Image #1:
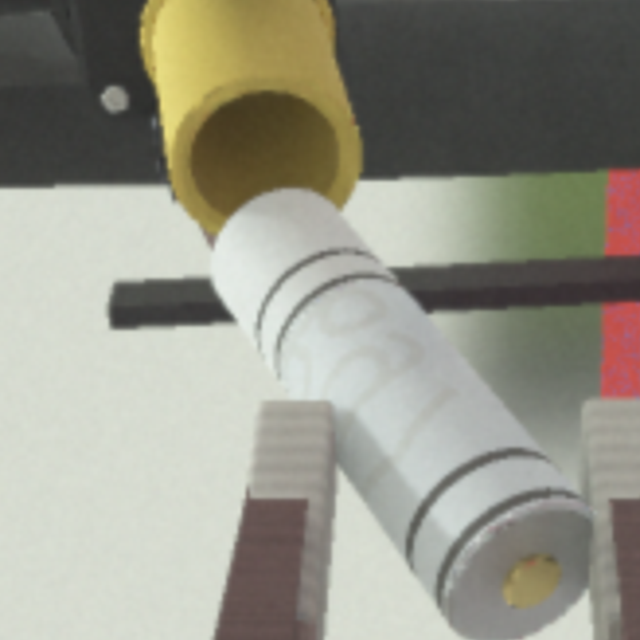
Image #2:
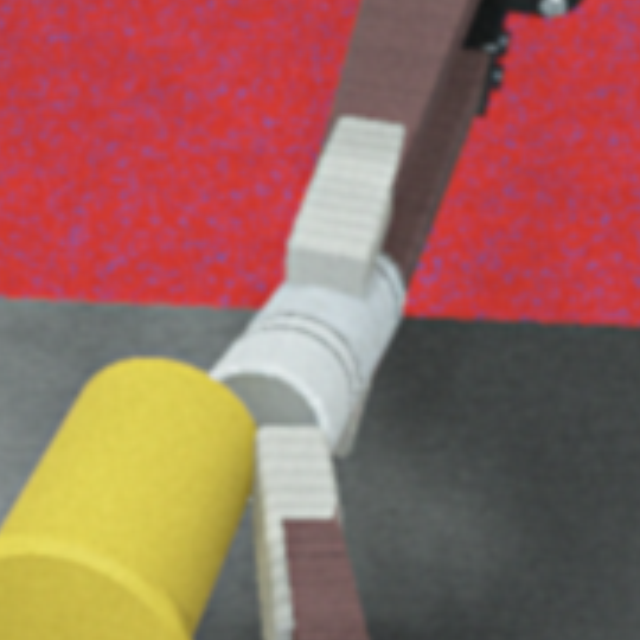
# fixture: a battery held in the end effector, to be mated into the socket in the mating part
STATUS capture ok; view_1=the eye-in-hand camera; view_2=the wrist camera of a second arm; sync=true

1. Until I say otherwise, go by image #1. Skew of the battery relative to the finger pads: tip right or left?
left
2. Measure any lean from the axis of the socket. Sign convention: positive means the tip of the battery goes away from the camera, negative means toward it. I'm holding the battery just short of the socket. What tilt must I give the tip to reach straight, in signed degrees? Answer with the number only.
2
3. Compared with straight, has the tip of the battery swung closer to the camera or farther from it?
closer
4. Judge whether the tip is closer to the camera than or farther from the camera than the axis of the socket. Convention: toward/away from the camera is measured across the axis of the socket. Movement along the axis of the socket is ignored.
farther
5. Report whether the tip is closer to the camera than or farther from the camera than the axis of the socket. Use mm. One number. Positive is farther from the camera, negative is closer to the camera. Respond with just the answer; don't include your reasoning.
9.9
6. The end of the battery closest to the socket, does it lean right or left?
It leans left.
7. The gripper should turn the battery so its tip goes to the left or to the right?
So the tip goes to the right.
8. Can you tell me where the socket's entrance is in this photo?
(266, 164)
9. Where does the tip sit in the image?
(278, 252)
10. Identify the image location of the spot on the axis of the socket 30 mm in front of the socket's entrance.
(297, 300)
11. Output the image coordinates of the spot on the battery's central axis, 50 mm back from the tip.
(459, 487)
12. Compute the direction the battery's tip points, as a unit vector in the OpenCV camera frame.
[-0.44, -0.58, 0.68]
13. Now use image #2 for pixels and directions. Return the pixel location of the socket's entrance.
(168, 439)
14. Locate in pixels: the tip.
(255, 435)
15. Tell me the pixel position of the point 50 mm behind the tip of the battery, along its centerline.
(331, 320)
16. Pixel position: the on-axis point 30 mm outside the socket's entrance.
(232, 311)
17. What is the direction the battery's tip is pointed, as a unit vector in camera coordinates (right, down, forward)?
[-0.32, 0.39, -0.87]
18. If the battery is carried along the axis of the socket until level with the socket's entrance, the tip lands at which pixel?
(246, 456)
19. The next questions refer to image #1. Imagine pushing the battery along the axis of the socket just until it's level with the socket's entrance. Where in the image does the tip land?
(274, 233)
